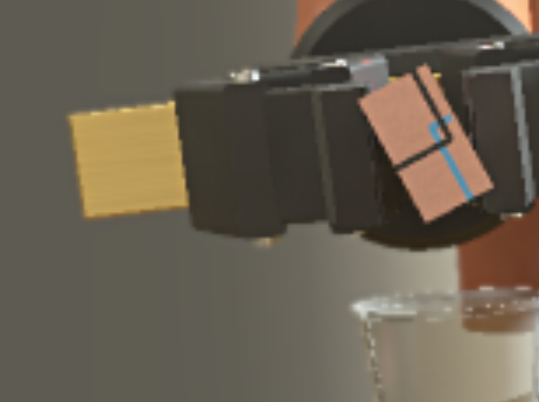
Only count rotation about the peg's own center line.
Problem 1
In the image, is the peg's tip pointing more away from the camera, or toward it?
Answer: Toward

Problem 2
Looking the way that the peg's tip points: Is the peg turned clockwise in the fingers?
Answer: Yes
